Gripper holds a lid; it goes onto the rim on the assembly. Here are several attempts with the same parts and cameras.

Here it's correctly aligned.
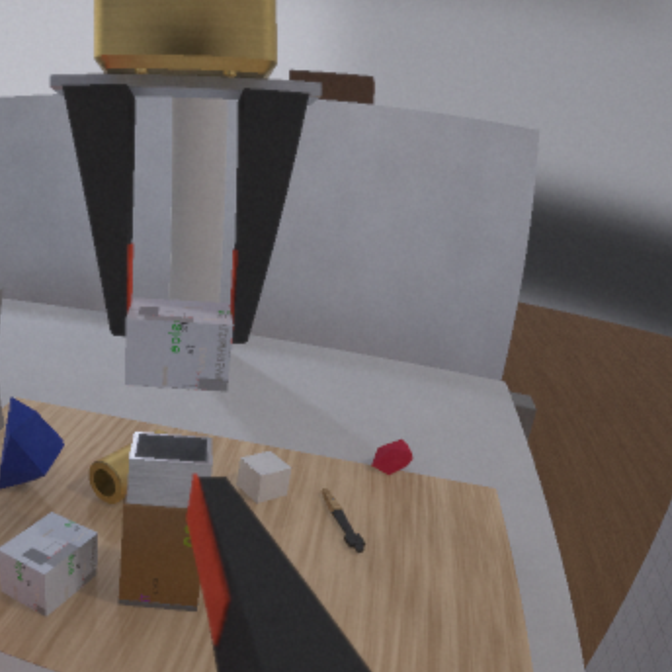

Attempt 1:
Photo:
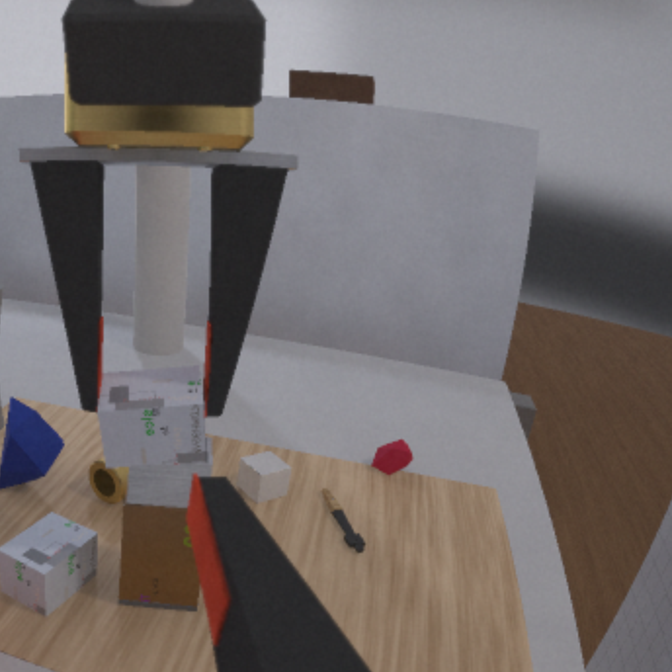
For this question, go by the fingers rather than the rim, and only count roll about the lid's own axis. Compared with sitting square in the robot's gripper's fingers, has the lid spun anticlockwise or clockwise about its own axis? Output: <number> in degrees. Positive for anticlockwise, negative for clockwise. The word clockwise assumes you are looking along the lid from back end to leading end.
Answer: 0
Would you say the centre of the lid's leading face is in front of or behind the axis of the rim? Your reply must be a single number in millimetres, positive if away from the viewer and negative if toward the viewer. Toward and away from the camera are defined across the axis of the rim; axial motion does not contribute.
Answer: -9.3
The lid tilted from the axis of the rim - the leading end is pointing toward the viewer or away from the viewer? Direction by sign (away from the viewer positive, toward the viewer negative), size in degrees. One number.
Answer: 8
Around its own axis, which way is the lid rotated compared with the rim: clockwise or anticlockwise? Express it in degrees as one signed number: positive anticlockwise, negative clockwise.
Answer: 4

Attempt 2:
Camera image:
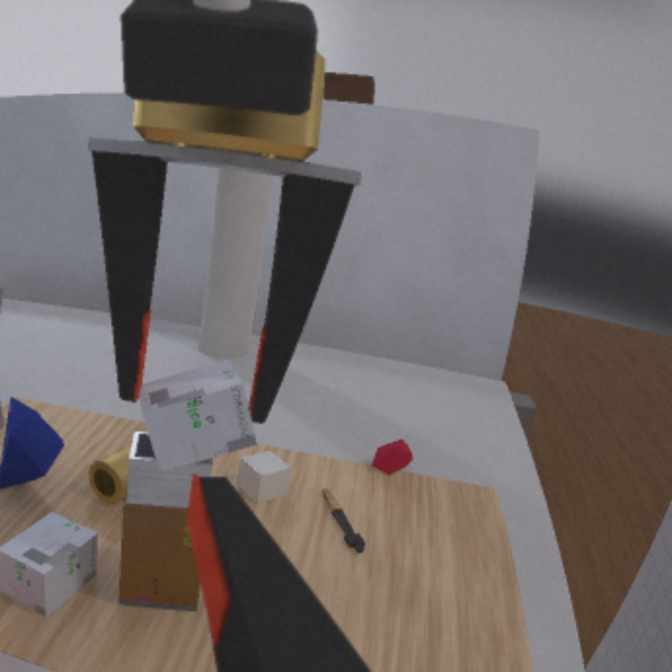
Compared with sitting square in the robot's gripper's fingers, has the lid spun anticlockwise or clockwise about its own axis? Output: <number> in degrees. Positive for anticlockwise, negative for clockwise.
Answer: 14
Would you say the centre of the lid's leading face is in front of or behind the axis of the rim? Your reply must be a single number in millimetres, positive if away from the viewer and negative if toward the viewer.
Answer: -6.8
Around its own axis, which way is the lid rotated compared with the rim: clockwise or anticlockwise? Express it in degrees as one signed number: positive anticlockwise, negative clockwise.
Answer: 9

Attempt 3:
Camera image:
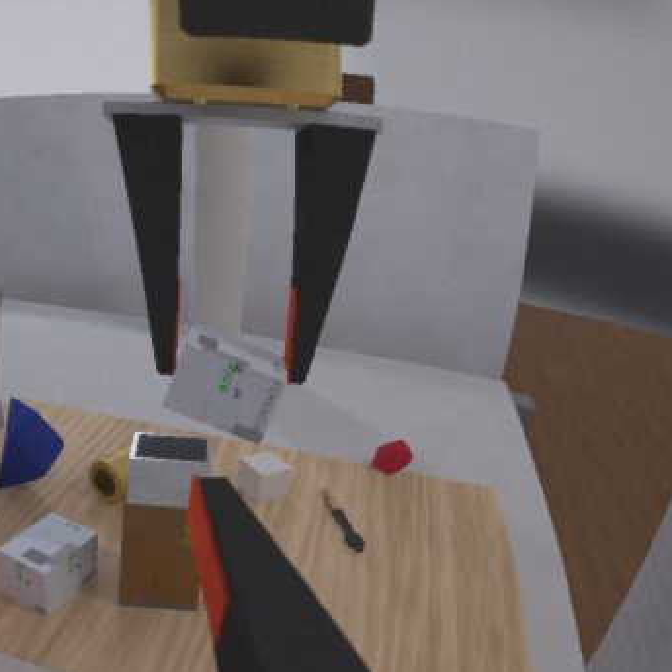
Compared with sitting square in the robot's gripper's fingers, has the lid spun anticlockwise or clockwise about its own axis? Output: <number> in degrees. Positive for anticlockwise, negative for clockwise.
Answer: -7
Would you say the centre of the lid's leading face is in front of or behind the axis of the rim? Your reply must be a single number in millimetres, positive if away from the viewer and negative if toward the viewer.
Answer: -10.8
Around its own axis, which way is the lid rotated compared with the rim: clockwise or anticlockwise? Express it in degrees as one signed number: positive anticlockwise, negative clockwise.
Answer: -7

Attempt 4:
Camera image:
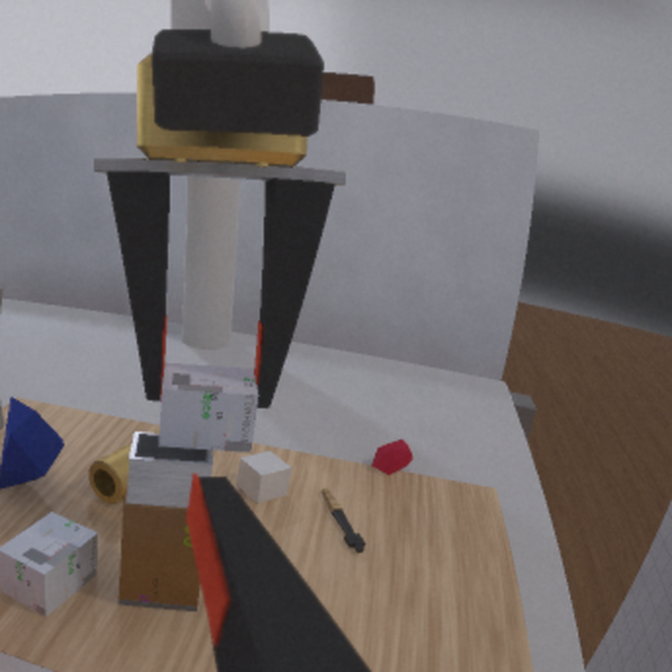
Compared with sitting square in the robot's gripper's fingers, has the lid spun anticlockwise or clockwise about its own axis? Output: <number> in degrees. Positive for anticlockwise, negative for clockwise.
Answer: 0
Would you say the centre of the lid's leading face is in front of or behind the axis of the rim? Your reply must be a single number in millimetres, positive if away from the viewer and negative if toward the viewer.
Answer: 15.1
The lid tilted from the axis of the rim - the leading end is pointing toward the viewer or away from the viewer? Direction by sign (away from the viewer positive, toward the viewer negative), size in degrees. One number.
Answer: 0
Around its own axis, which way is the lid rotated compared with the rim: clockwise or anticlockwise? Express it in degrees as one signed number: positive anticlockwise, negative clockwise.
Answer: 0

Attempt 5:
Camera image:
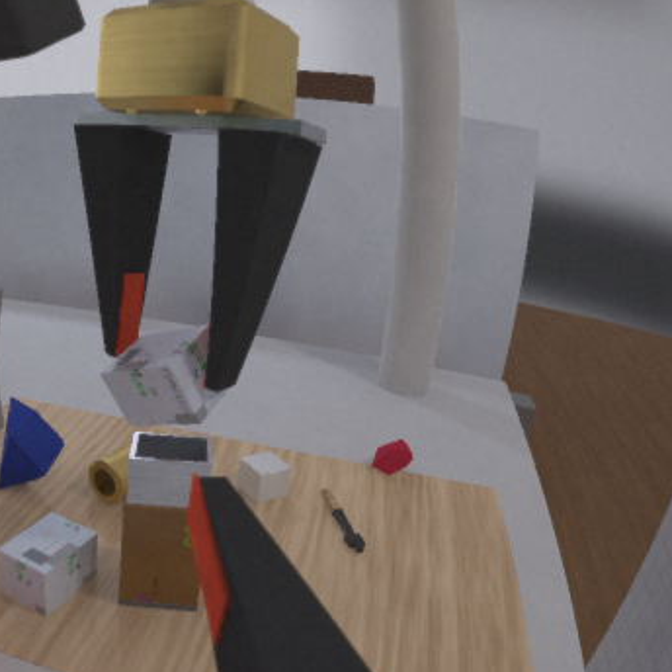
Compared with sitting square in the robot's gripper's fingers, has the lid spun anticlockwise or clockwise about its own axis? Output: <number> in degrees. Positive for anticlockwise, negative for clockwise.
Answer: 4
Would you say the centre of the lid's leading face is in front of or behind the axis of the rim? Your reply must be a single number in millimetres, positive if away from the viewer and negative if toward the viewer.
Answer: 1.0
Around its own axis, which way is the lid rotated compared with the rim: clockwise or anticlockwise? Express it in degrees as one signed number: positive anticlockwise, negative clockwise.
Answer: -35

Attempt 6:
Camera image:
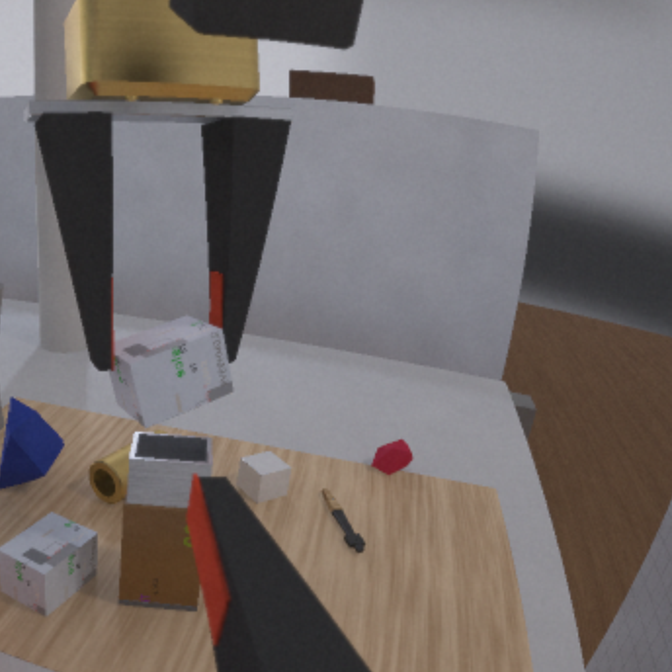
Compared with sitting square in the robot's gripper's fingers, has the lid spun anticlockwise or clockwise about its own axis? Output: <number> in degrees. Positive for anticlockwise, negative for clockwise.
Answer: 9
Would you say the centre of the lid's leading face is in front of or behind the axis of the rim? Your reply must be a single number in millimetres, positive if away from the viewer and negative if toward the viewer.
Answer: -2.9
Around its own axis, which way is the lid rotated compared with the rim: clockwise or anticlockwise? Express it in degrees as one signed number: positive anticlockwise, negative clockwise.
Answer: 29

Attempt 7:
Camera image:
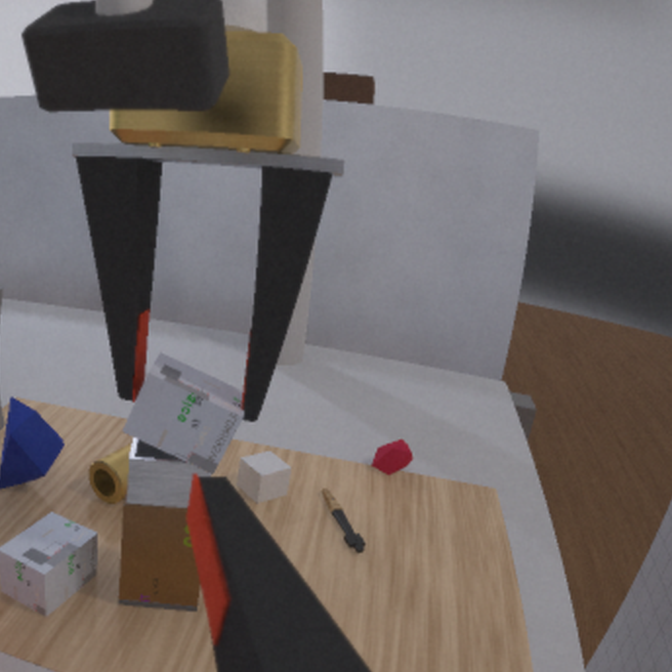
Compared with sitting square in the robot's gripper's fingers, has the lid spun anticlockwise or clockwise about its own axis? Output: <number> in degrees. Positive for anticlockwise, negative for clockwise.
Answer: 7
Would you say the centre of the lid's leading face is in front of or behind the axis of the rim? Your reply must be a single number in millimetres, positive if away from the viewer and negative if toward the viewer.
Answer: -7.6
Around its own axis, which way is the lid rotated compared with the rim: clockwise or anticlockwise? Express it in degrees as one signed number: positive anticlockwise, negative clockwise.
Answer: -7
